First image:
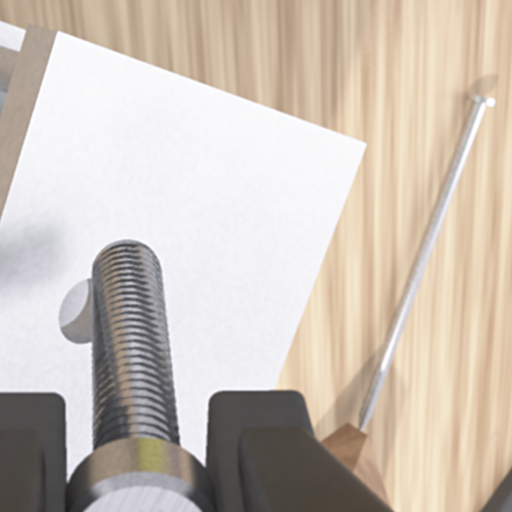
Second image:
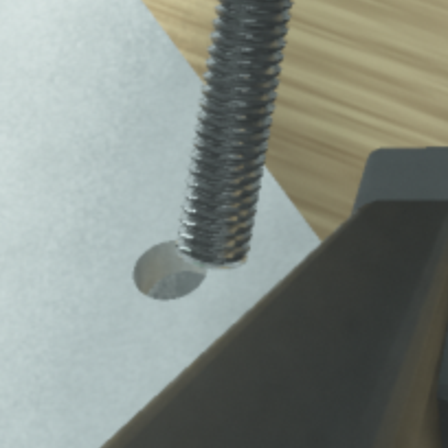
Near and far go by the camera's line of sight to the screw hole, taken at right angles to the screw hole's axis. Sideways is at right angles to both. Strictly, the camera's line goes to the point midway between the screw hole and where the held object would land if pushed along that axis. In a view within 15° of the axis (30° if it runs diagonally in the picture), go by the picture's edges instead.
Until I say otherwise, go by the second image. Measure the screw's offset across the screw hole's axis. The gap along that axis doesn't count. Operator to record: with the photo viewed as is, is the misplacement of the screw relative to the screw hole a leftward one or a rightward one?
Rightward
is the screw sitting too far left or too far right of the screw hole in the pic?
too far right
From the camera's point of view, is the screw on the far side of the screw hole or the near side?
The near side
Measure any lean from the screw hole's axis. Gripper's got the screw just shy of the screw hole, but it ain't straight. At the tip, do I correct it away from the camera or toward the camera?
Away
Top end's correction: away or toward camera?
toward
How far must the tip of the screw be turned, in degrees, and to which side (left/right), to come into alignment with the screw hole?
25 degrees, right
